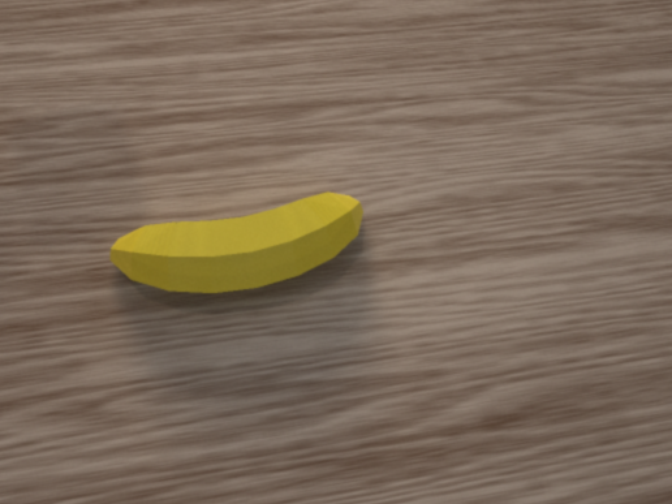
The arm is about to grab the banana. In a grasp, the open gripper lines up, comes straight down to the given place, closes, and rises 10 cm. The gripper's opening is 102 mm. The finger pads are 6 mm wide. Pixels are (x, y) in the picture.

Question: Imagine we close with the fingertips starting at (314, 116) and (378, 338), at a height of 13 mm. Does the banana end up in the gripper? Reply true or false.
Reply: false
